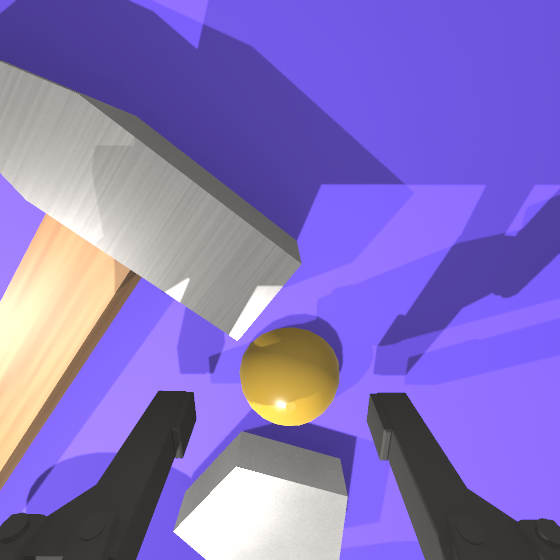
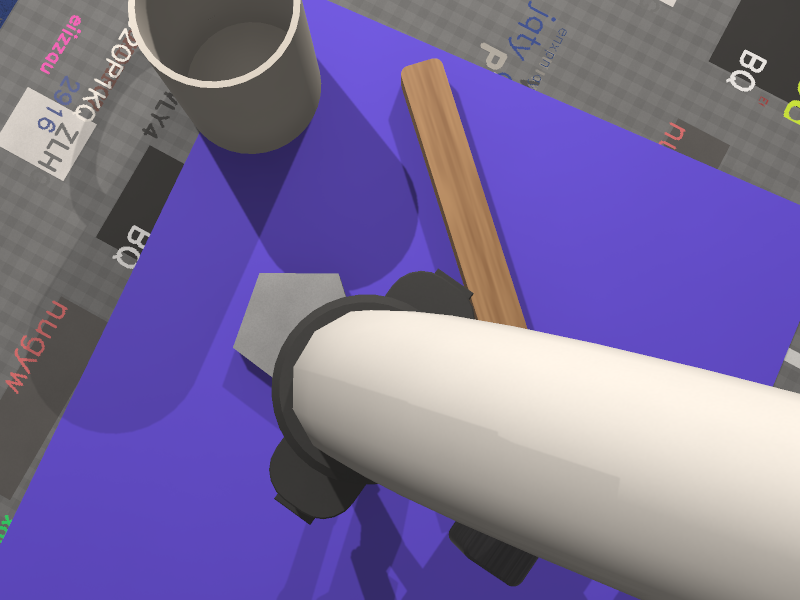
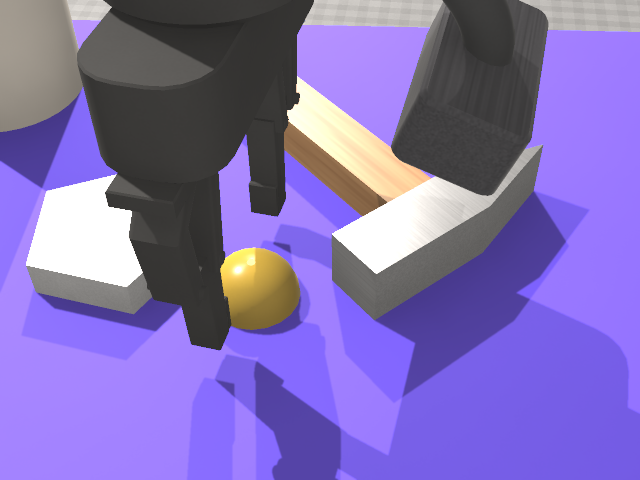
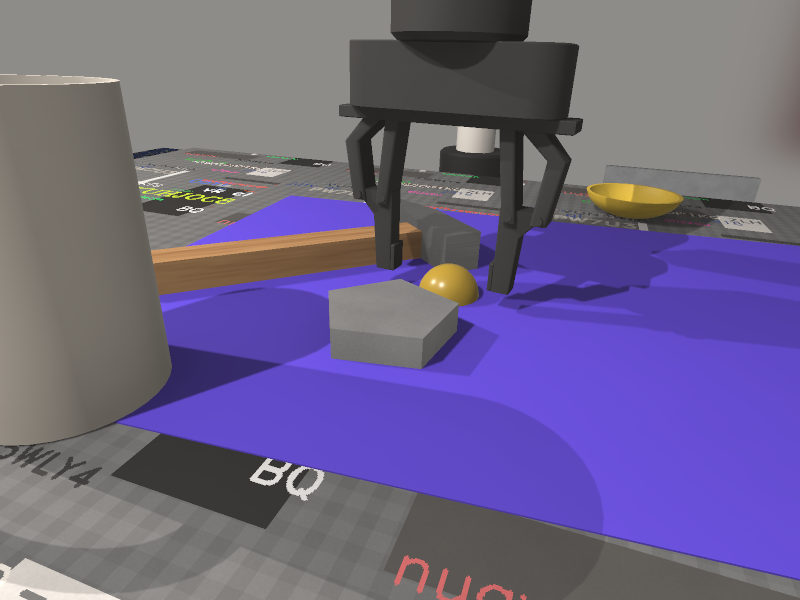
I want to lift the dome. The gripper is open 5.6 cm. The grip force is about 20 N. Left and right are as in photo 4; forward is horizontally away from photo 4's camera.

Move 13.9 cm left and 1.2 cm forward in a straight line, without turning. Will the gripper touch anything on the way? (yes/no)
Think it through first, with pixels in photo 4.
Path of the gripper's tip: [442, 277] to [203, 262]
Height above the table: 1.2 cm to 1.2 cm
After 1.5 cm, a finger hits the dome at [466, 282].
Answer: yes
